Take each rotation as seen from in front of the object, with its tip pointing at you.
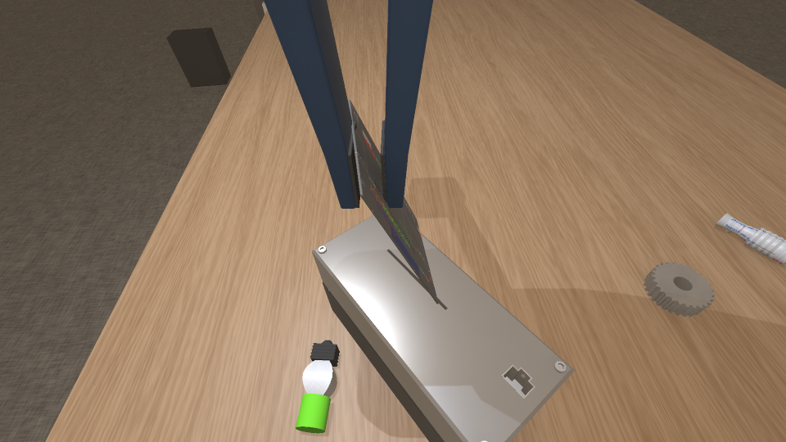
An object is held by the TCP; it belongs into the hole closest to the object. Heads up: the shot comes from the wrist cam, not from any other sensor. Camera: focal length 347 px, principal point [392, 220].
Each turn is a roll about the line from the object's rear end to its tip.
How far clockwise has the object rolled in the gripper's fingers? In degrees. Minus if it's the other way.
9.9
